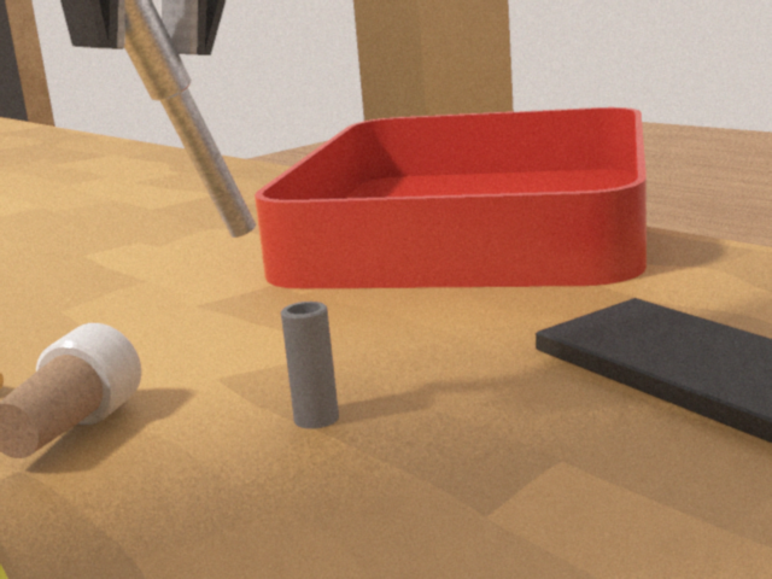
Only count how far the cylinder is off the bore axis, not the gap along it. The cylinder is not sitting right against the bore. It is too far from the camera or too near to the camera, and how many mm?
Too far from the camera, by 4 mm.
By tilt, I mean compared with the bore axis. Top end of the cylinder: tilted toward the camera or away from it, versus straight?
Toward
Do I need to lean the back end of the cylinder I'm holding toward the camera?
No.
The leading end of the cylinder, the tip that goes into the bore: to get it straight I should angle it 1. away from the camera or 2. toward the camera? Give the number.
2
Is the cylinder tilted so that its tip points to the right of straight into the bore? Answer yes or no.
yes
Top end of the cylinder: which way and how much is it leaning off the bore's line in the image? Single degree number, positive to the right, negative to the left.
-17°
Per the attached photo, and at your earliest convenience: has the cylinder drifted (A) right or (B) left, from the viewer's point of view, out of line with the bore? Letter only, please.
B
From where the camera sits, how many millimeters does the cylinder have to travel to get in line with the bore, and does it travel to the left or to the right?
11 mm, to the right
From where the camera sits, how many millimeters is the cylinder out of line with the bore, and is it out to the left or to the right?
11 mm, to the left
